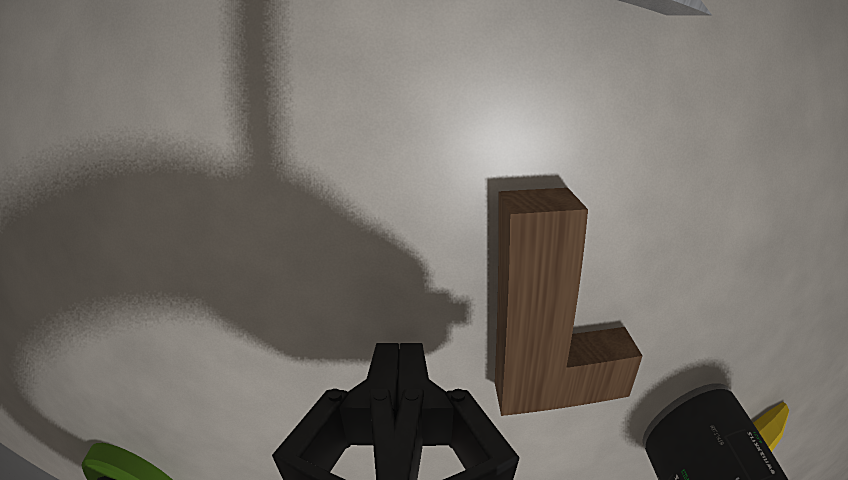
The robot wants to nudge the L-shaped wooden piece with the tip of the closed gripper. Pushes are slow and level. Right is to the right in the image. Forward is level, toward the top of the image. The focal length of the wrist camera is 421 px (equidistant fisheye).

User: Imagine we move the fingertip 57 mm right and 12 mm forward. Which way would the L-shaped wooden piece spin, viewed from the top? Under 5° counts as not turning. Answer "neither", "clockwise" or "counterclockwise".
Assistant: neither
